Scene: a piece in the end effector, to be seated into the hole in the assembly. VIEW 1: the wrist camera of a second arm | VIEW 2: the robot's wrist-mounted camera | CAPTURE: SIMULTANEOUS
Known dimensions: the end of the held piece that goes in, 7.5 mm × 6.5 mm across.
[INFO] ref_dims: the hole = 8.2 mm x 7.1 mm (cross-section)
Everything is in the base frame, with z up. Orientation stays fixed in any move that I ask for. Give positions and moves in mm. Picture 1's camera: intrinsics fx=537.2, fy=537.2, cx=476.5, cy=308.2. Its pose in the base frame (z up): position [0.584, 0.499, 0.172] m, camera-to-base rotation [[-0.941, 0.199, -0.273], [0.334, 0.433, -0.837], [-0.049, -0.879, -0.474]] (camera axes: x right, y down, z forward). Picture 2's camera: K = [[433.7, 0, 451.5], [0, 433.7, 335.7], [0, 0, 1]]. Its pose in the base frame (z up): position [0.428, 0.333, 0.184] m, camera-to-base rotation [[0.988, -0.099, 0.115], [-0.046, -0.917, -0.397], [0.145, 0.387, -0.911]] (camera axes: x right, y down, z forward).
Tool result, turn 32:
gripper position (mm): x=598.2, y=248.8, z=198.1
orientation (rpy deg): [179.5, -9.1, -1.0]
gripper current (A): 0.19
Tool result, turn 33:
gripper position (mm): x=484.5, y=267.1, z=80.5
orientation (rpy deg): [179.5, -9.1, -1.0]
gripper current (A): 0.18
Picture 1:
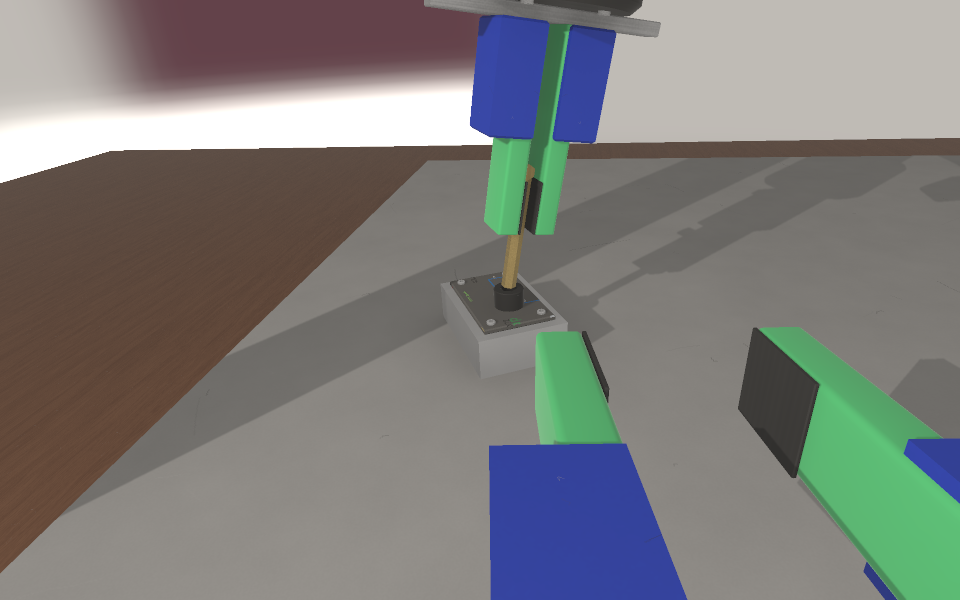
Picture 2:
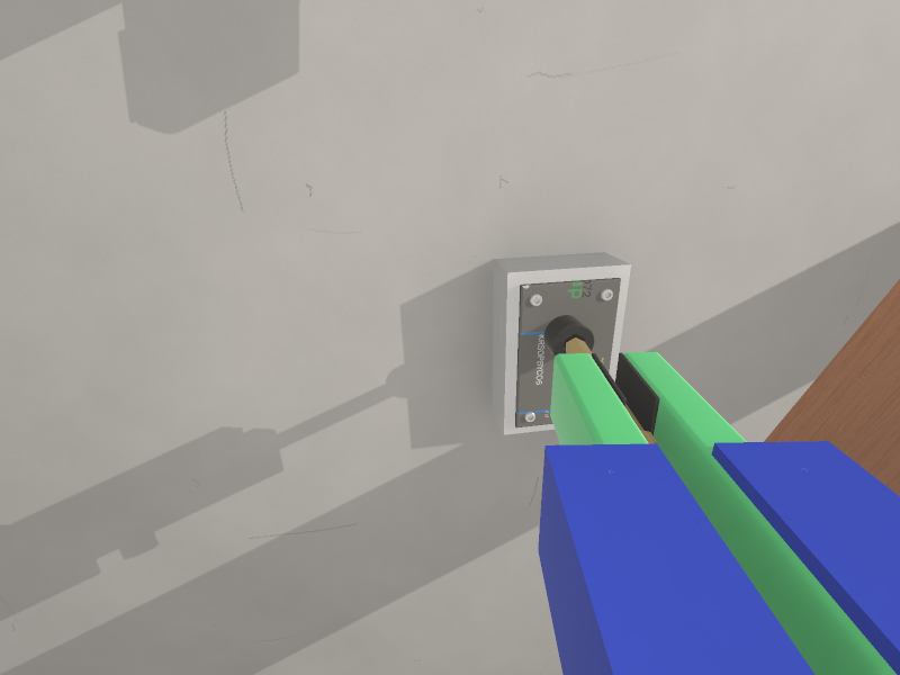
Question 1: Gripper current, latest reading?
0.18 A
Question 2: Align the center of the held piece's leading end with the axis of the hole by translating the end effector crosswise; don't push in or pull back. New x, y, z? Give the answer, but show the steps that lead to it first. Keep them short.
Now at x=484.5, y=267.1, z=80.5
Move by x=0.0, y=0.2, z=0.0
x: 484.5 + 0.0 = 484.5
y: 267.1 + 0.2 = 267.3
z: 80.5 + 0.0 = 80.5
Answer: x=484.5, y=267.3, z=80.5
